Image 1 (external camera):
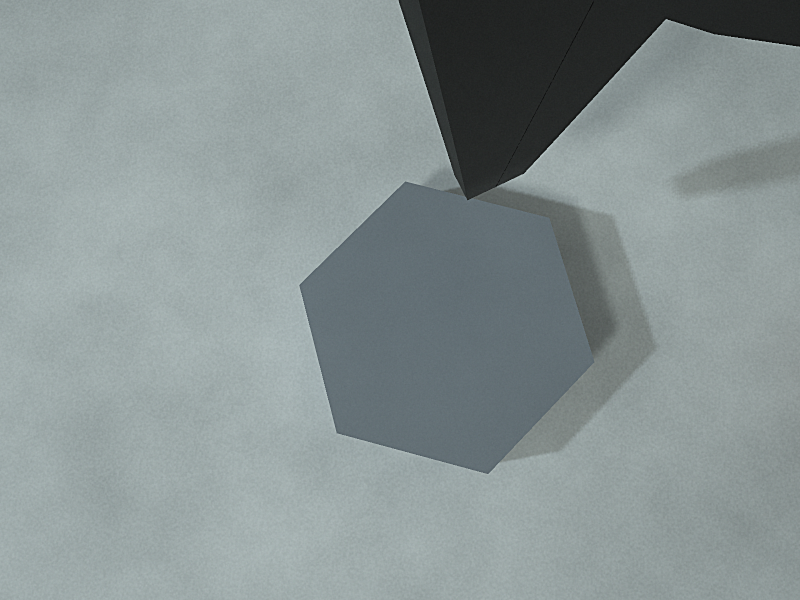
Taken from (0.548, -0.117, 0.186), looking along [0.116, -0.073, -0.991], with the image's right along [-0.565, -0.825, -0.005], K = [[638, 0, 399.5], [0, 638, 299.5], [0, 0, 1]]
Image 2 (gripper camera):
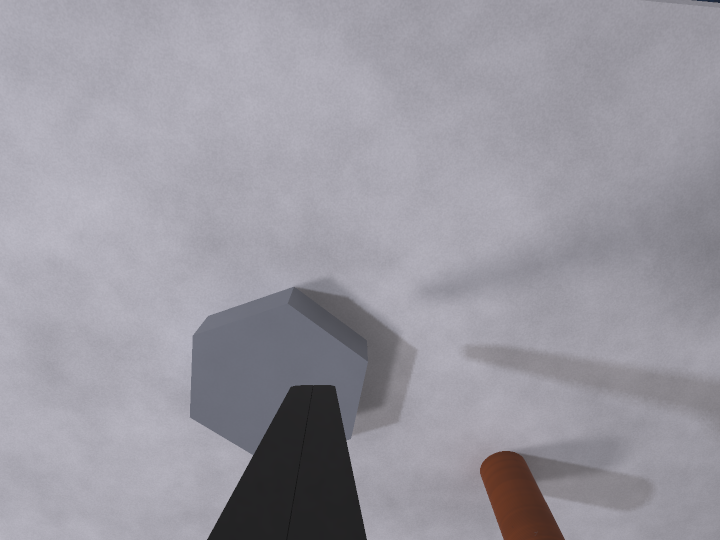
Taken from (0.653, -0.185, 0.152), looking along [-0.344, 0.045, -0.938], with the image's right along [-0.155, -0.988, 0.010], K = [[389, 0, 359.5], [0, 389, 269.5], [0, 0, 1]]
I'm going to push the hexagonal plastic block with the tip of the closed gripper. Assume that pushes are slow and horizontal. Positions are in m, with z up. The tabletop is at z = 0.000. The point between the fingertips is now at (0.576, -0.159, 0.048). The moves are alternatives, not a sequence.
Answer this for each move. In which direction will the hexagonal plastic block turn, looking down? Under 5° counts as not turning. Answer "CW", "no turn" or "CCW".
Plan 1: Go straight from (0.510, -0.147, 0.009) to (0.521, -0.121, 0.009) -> CW
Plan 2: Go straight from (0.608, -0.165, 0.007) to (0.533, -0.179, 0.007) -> CW
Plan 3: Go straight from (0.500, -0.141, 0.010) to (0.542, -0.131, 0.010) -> CW
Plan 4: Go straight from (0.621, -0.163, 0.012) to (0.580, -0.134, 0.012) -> CCW
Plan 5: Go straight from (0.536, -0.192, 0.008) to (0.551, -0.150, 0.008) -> no turn
